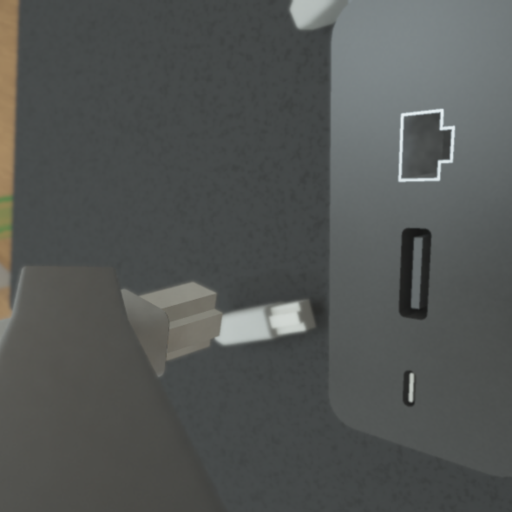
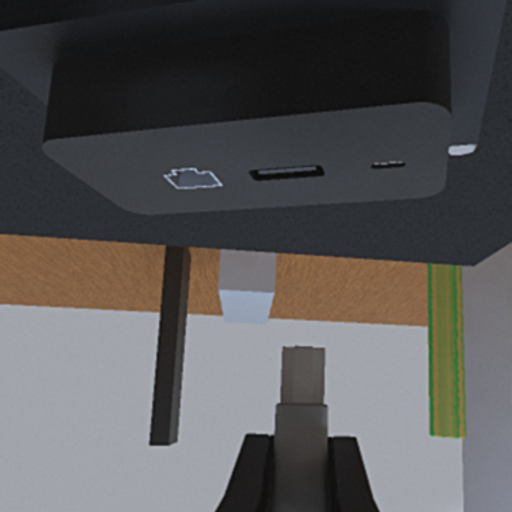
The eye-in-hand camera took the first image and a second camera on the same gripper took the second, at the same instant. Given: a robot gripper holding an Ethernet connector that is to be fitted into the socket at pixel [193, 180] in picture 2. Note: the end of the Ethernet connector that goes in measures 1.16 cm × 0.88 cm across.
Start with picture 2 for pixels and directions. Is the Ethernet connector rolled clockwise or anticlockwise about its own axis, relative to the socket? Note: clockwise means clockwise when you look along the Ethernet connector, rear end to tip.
Clockwise
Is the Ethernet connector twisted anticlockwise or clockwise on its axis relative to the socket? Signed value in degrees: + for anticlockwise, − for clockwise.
-13
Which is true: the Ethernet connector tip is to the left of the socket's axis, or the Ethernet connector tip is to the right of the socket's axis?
Right
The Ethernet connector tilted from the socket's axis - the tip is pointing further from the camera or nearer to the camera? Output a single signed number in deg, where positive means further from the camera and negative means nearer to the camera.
0
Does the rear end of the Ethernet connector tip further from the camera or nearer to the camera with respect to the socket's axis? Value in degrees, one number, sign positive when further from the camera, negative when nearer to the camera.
0
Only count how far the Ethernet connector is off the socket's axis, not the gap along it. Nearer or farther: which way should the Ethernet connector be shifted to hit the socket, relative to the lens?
Nearer
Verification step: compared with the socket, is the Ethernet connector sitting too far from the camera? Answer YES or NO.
YES
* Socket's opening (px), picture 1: (420, 146)
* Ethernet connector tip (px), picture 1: (202, 313)
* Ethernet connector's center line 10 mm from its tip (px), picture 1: (163, 325)
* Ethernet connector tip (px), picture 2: (303, 348)
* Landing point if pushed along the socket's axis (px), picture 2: (308, 202)
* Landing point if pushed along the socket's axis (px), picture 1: (337, 273)
